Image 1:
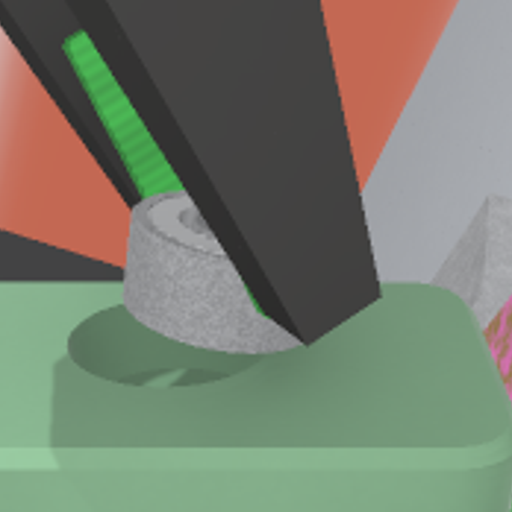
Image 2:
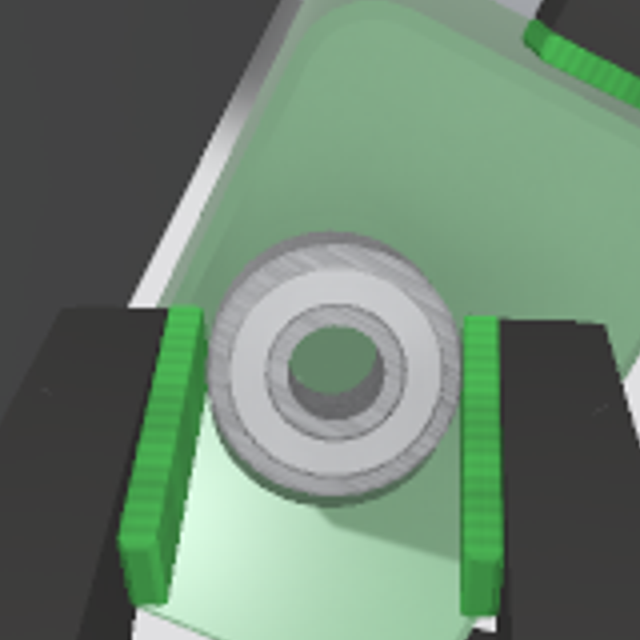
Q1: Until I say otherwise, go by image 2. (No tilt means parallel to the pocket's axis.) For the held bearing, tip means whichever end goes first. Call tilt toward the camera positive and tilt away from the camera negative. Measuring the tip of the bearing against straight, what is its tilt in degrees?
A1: -10°
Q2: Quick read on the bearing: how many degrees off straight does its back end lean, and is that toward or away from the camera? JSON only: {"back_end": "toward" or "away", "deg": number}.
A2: {"back_end": "toward", "deg": 10}
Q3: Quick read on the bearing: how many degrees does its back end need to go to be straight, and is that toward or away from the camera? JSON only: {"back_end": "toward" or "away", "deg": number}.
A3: {"back_end": "away", "deg": 10}
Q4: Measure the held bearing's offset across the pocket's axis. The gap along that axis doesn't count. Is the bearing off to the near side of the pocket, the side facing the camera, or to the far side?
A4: near
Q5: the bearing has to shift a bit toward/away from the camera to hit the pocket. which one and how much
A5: away, 4.7 mm
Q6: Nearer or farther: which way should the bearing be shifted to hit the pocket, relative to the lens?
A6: Farther
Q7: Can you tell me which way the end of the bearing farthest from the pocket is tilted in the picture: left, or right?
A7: Right
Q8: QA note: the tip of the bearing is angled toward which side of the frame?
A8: Left
